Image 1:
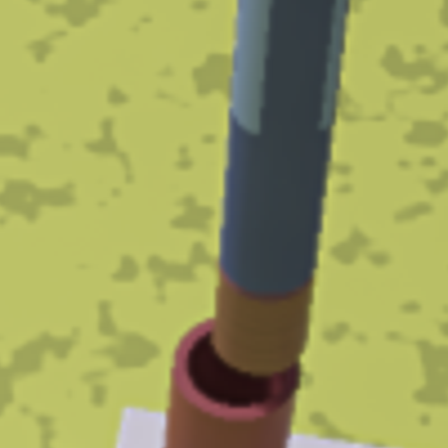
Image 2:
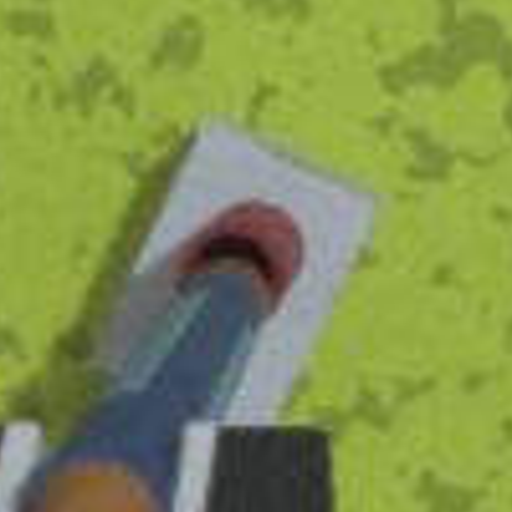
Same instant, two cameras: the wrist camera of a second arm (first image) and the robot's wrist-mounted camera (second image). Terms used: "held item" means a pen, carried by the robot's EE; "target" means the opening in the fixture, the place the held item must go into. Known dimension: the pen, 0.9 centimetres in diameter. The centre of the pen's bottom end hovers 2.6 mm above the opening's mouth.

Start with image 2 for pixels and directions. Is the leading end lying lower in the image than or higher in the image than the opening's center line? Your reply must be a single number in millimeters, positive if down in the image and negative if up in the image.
2

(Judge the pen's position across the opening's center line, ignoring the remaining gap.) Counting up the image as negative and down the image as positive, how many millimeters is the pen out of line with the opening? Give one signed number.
+2 mm

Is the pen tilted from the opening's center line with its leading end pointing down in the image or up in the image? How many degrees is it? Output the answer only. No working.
1 degree down

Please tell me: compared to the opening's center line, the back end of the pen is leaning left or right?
Right

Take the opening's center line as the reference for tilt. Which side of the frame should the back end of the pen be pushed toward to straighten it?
Left

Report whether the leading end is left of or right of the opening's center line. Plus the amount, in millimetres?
0 mm

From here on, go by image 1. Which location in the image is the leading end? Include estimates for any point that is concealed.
[259, 343]

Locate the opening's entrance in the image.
[236, 366]

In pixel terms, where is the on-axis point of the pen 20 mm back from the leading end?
[274, 188]

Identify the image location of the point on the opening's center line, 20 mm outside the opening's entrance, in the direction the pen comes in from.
[257, 220]

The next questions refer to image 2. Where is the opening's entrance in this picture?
[232, 276]

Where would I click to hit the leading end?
[230, 297]

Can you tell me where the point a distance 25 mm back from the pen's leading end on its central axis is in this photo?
[210, 331]

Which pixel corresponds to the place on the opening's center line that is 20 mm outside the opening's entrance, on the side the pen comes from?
[208, 304]

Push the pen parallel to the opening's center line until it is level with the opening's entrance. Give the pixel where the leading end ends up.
[232, 294]

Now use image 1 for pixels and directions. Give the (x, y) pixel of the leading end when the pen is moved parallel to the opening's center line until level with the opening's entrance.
[256, 361]

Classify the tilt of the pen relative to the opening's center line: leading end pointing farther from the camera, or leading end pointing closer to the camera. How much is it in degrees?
2 degrees closer

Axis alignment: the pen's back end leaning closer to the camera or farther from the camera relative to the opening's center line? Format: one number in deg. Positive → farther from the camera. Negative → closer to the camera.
2
